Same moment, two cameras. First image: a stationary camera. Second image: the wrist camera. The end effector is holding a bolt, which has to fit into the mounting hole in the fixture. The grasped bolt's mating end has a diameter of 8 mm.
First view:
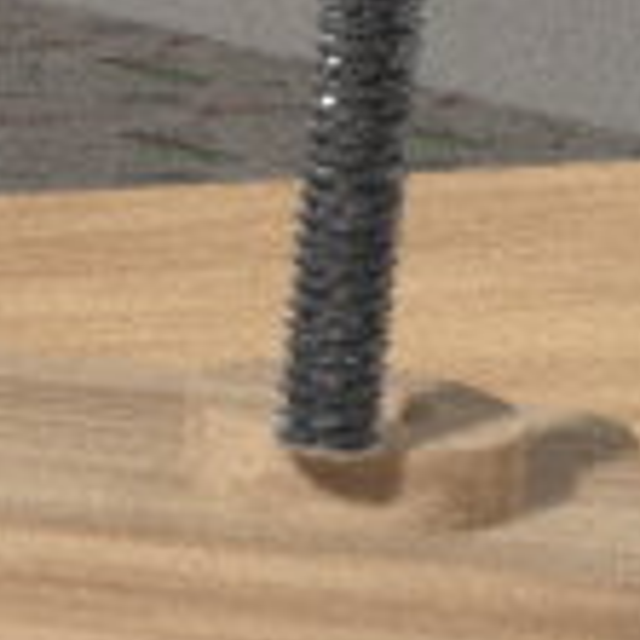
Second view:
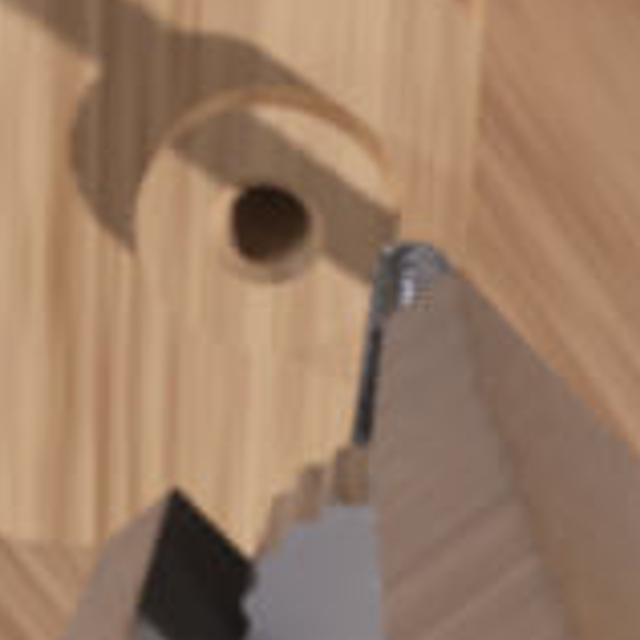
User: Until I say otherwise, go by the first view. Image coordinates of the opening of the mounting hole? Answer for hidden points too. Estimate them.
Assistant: (358, 403)
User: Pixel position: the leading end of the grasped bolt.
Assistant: (325, 446)
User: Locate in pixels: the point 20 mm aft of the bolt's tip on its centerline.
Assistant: (353, 180)
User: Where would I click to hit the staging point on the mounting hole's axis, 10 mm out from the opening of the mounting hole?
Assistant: (371, 273)
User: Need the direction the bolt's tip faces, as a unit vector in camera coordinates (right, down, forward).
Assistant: [-0.07, 0.99, 0.13]
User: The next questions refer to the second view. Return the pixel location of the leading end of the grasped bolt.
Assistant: (413, 275)
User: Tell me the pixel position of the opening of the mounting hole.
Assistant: (265, 231)
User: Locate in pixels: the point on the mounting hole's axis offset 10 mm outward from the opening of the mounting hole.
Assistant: (253, 275)
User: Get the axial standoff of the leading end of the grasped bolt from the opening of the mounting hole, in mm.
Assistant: 0.2
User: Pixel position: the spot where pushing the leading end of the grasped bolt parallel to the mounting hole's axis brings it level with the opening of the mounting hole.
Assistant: (413, 275)
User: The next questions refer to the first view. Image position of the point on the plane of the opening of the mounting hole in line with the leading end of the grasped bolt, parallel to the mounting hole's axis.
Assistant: (325, 448)
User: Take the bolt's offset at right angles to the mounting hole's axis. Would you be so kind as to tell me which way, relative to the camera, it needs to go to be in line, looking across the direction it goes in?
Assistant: Away from the camera
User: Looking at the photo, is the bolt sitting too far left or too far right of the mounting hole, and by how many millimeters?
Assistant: Too far left, 2.0 mm
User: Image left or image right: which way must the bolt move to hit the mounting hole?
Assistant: Image right
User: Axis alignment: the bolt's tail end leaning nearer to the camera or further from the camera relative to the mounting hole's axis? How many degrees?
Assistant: 0.0°
